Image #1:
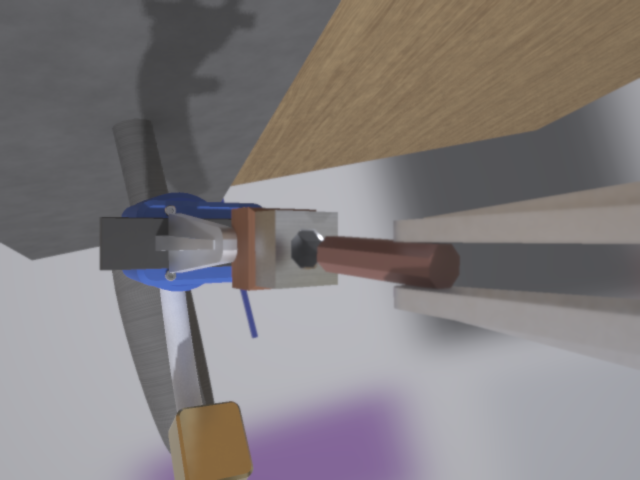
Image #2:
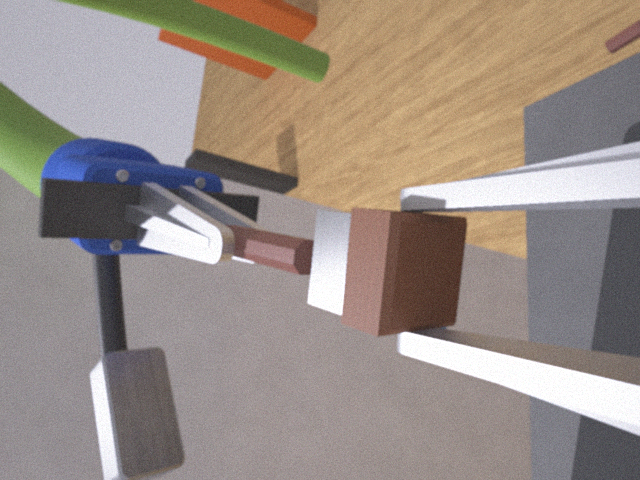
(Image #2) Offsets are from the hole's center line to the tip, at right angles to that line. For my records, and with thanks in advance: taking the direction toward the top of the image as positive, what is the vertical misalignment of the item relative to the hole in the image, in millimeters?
-2.7 mm
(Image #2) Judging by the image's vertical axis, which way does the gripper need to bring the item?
Up
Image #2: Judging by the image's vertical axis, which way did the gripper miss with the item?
Down
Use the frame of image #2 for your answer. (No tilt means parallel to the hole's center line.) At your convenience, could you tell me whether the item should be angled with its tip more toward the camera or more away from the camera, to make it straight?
Toward
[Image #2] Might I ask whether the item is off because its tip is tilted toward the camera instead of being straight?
No
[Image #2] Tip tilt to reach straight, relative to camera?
3° toward the camera.
